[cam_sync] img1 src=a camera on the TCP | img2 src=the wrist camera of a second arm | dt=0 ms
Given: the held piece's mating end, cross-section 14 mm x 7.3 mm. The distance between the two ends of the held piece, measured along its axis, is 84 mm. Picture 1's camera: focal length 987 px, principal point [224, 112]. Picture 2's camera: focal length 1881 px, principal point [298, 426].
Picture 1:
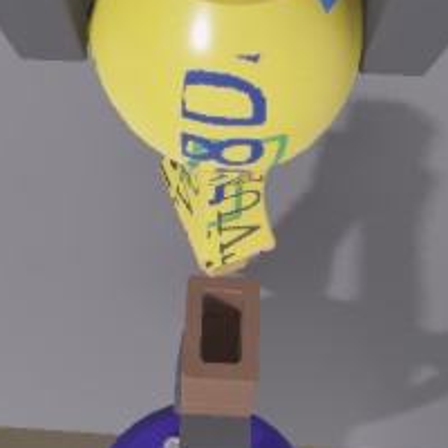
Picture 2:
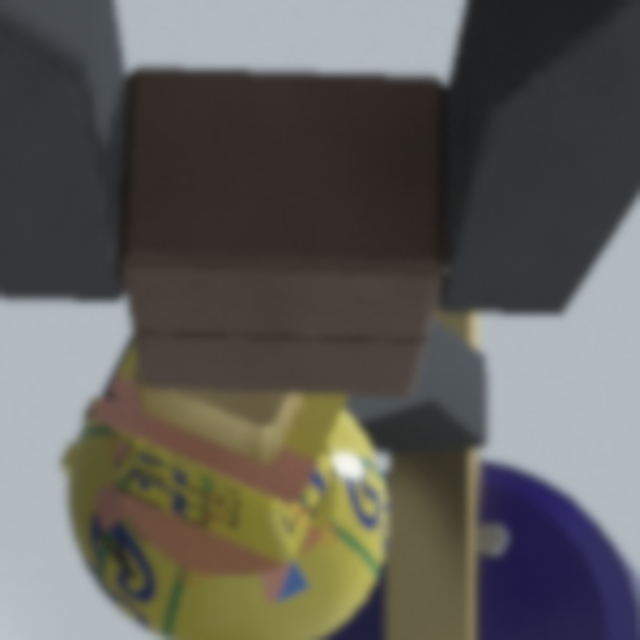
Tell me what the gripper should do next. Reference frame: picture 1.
Roll the held piece 23° clockwise, as seen from its back end. Move the held piece 2.7 mm right and 5.2 mm to the near side. Then guide it straight in.
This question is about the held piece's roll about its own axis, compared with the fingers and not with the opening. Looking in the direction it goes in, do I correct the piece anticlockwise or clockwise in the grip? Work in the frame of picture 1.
clockwise
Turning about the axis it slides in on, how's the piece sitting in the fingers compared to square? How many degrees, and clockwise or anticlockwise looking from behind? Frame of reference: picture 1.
23 degrees anticlockwise
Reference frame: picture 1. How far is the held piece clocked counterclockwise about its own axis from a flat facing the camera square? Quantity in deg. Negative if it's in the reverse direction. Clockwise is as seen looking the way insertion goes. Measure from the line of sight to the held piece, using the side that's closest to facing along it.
23
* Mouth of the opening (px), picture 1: [222, 326]
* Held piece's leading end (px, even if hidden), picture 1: [214, 239]
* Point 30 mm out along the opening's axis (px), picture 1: [230, 245]
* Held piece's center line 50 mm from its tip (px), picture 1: [222, 45]
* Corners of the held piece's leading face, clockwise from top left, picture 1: [182, 213], [219, 202], [248, 265], [209, 278]
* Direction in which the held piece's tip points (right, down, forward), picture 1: [-0.03, 0.60, 0.80]
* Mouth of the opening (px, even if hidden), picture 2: [280, 306]
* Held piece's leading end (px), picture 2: [218, 367]
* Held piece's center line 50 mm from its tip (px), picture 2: [227, 498]
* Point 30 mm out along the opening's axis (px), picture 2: [277, 420]
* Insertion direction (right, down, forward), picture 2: [0.02, -0.28, -0.96]
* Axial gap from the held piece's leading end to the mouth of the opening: 22.6 mm
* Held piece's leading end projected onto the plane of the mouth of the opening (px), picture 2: [211, 274]
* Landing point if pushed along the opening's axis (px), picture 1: [210, 299]
